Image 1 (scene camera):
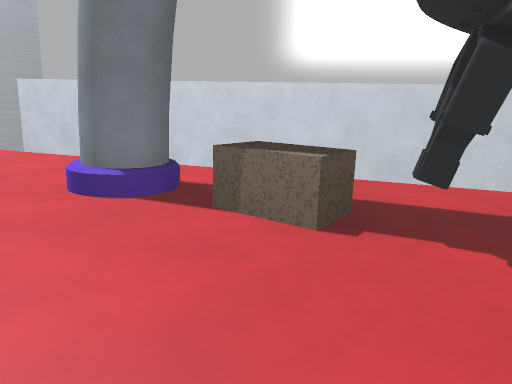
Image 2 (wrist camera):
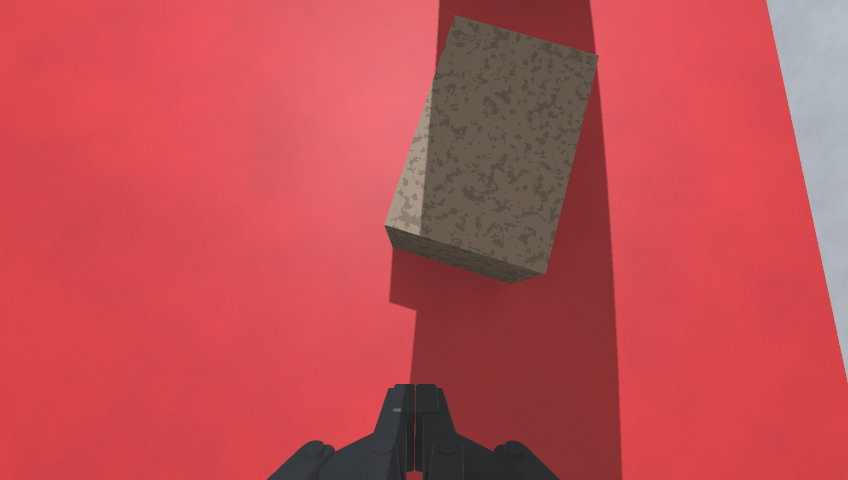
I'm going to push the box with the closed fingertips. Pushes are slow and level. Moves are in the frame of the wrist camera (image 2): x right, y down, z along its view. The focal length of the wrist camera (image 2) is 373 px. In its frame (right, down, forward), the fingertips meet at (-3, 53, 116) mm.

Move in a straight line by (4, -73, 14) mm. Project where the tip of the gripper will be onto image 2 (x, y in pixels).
(427, 183)

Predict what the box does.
It slides, and turns clockwise by about 15° (seen from above).
